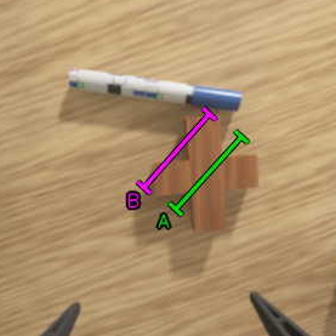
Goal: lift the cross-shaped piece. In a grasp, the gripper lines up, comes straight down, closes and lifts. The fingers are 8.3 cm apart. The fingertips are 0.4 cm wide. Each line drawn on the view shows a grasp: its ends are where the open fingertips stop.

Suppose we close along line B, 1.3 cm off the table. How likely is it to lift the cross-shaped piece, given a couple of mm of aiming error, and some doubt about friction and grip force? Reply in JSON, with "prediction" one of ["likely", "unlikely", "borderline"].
{"prediction": "unlikely"}
